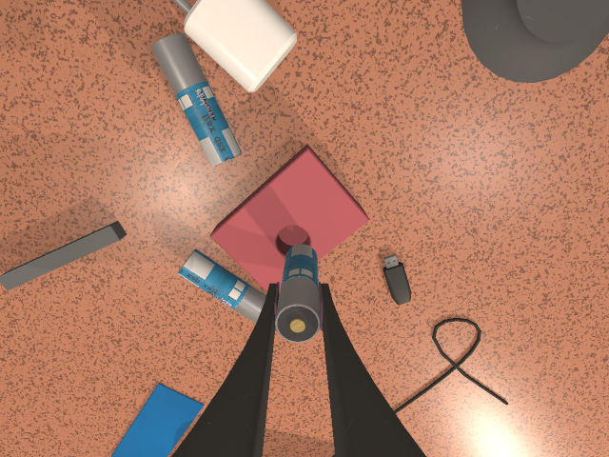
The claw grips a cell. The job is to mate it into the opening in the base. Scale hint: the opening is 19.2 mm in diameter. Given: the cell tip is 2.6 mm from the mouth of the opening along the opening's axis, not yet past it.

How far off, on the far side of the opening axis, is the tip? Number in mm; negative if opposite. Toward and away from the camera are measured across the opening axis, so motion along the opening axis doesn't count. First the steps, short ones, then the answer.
Tip at (301, 258), opening at (293, 242)
Gap along the axis ≈ 2.6 mm
Pushed straight in, it lands at (301, 256)
Its miss has a component of 14.4 px away from the camera
Scale that way ≈ 1.62 px/mm
Offset = 14.4 / 1.62 = 8.9 mm
Final answer: 8.9
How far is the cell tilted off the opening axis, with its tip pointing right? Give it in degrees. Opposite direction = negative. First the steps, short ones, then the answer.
Tip at (301, 258)
50 mm back along its center line: (298, 304)
If it were straight, that would be at (302, 304)
The difference has a component of 3.5 px left
At about 2.27 px/mm, that's 3.5 / 2.27 = 1.5 mm
Its tail end leans asin(1.5 / 50) = 2° that way, so its tip points right
Final answer: 2
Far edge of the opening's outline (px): (293, 257)
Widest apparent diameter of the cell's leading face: 32 px
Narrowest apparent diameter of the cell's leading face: 29 px
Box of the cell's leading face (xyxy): [285, 243, 317, 273]
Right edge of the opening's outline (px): (310, 242)
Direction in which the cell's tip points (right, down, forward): [0.02, -0.33, 0.94]
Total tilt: 2°
